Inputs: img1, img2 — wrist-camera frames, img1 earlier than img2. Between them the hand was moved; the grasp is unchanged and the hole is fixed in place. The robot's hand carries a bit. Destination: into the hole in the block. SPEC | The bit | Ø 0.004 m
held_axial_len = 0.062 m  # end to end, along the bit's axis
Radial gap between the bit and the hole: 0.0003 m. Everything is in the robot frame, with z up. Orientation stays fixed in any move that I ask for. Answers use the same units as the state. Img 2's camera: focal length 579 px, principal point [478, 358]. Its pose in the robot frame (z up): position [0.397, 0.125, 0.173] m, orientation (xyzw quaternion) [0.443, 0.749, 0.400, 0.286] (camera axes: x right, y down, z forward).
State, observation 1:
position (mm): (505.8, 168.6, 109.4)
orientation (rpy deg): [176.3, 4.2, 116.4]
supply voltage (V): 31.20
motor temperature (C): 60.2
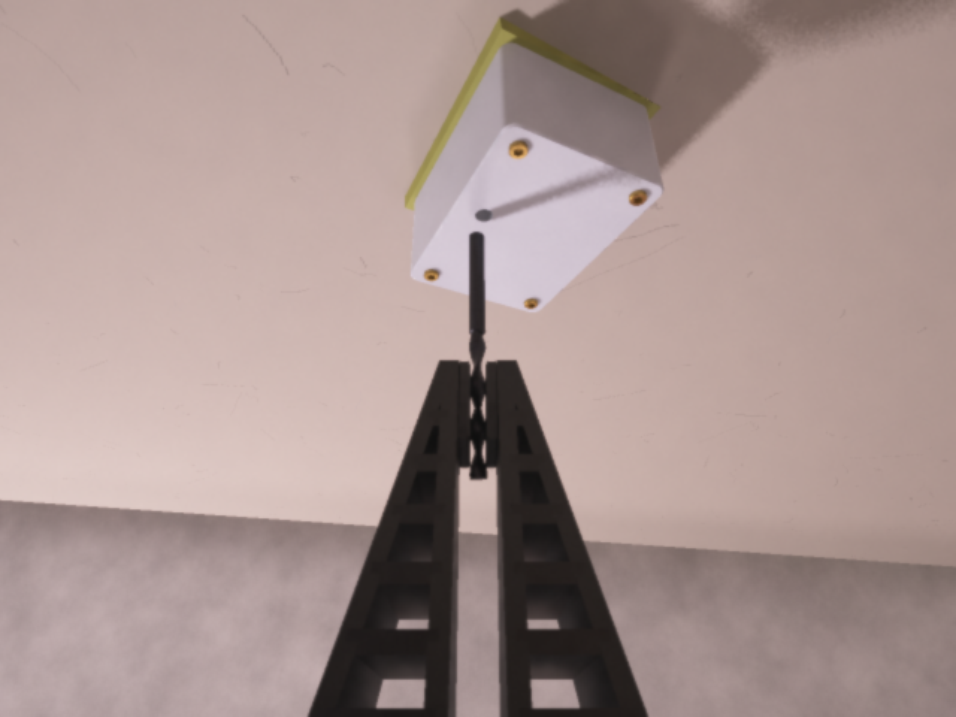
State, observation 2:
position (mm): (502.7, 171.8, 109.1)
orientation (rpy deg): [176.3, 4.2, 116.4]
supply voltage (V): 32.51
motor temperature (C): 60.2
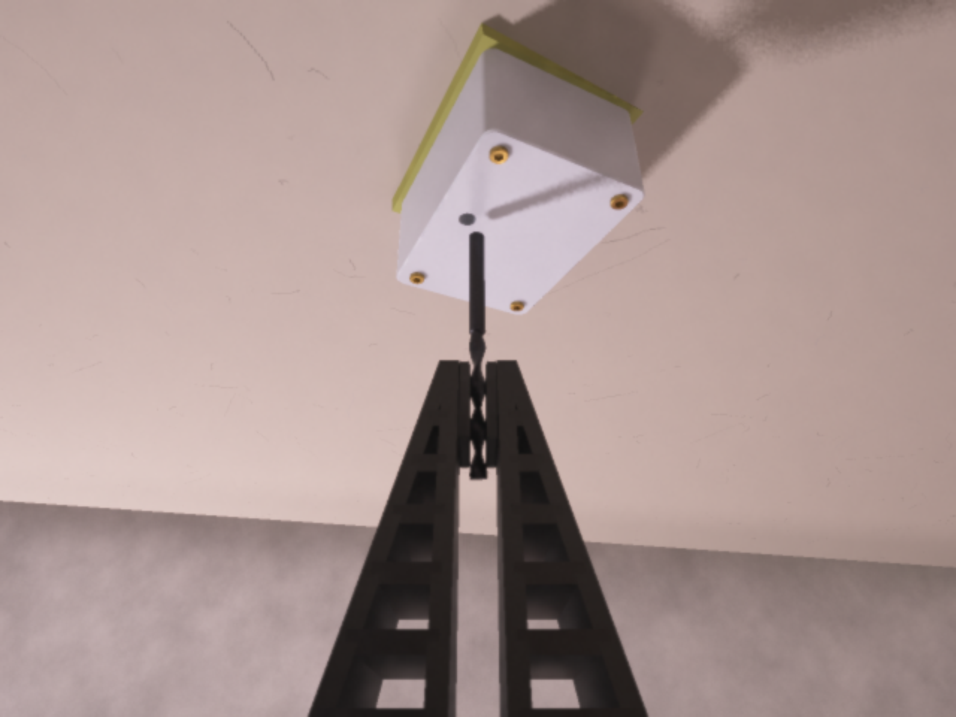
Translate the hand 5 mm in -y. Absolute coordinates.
(502.7, 166.8, 109.1)
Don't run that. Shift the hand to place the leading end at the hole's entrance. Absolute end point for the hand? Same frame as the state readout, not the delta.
(503.1, 169.0, 104.7)
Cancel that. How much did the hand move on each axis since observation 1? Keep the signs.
(-3.1, 3.2, -0.3)
